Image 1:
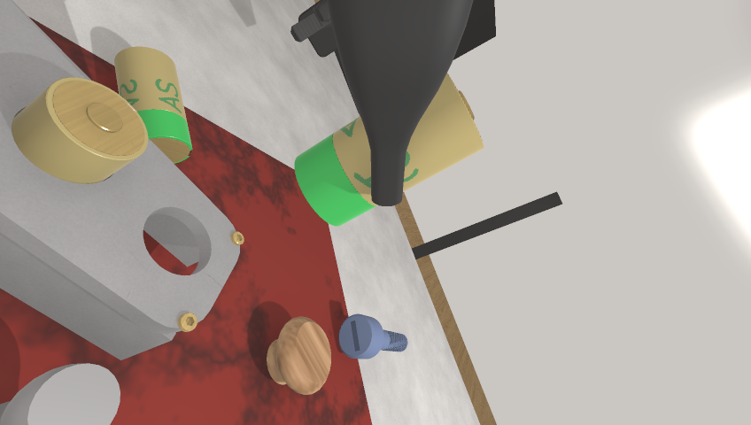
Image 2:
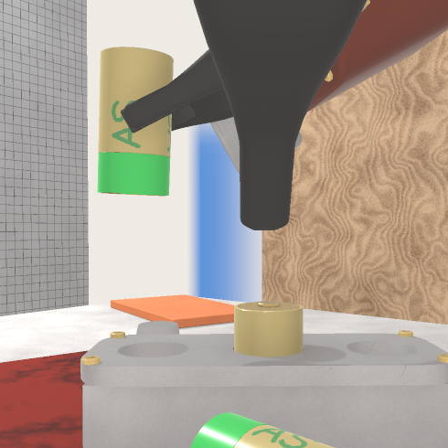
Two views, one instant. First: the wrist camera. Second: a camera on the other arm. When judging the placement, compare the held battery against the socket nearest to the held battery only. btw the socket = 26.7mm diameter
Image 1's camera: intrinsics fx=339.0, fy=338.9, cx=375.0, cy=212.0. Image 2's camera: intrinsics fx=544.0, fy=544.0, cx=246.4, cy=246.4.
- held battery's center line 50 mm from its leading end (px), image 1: (463, 107)
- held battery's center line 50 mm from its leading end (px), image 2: (137, 56)
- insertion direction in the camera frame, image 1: [-0.87, 0.39, 0.32]
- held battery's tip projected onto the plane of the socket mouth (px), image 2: (134, 349)
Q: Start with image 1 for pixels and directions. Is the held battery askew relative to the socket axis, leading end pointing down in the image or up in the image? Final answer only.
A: down
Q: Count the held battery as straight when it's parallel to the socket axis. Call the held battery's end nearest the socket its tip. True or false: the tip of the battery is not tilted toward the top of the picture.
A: True
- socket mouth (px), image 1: (180, 240)
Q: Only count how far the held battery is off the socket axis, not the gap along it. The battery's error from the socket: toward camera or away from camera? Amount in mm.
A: Away from camera, 3 mm.
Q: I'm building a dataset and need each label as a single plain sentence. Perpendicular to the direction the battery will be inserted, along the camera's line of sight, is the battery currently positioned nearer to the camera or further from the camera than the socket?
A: It is positioned further from the camera.
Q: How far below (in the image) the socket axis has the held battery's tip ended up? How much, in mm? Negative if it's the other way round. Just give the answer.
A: 7
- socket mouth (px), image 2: (153, 349)
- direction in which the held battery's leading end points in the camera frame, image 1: [-0.85, 0.45, 0.29]
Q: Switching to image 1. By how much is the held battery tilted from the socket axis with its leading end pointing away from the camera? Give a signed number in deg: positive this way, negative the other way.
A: -2
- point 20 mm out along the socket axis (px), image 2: (153, 296)
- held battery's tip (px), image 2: (133, 194)
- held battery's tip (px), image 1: (320, 190)
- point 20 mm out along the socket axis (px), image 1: (219, 219)
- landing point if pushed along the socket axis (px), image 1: (195, 252)
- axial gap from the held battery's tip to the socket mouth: 58 mm
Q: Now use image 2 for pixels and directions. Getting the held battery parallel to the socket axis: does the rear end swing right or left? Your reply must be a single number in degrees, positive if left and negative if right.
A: 2
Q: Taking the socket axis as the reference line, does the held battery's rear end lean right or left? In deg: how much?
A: right, 2 degrees
